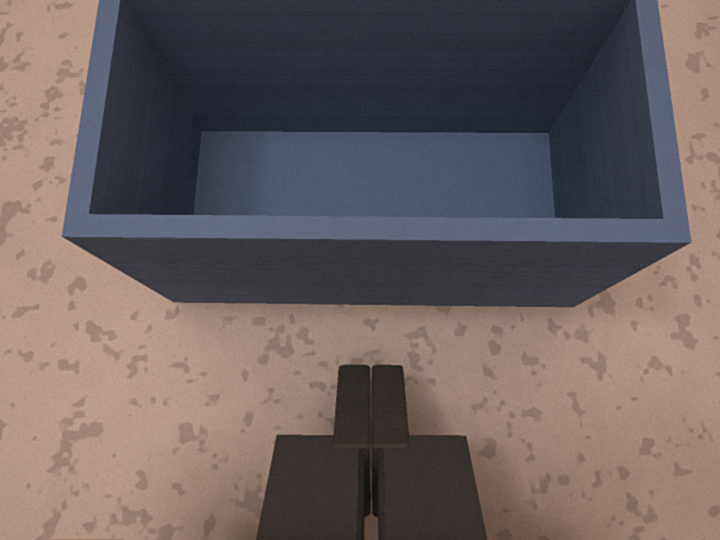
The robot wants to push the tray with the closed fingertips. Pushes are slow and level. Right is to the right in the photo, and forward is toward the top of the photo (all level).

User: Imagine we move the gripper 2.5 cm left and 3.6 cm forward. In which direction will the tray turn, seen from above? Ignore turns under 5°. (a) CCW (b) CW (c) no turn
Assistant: b

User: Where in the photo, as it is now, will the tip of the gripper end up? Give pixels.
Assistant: (267, 247)

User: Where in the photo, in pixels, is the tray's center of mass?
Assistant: (373, 174)

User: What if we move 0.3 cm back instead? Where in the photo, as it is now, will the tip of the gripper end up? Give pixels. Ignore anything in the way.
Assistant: (371, 413)
